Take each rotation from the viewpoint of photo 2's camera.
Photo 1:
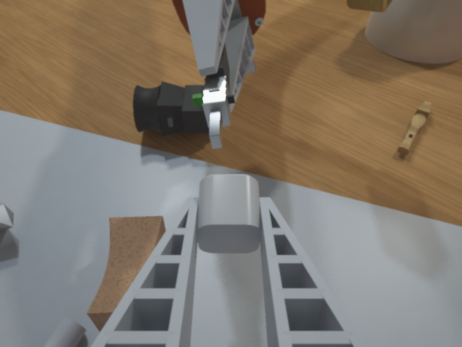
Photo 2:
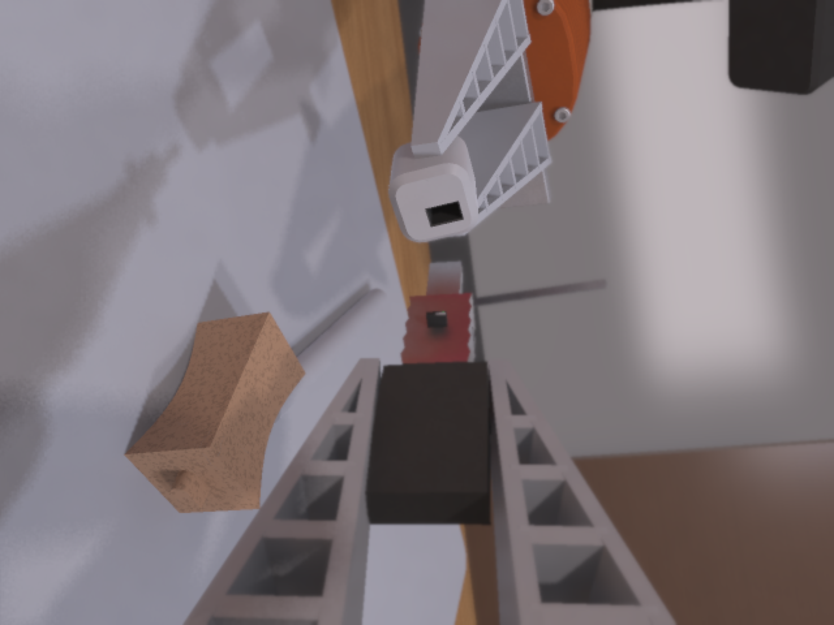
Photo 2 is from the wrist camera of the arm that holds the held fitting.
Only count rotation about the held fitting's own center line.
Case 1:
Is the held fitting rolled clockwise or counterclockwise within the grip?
counterclockwise

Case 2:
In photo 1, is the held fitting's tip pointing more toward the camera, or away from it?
toward
